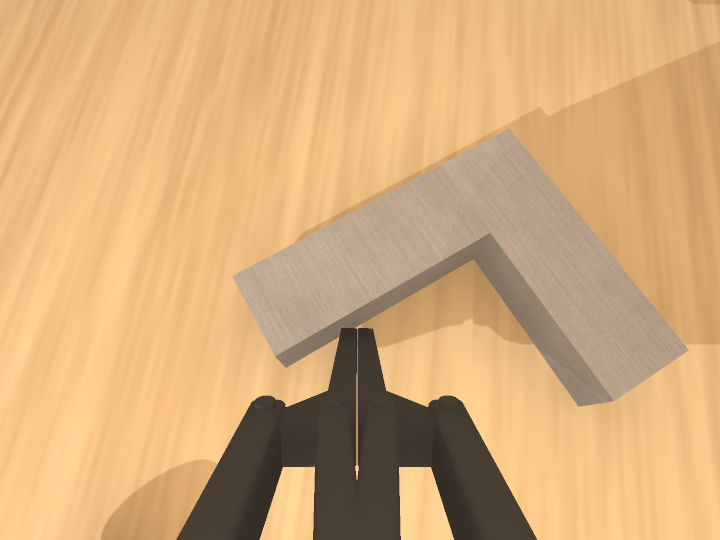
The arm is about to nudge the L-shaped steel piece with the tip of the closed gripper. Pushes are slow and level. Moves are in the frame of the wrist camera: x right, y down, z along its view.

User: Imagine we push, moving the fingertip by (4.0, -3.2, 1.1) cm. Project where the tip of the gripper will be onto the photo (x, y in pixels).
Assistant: (472, 245)

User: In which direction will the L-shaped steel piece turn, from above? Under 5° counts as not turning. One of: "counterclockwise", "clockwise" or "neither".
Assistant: clockwise
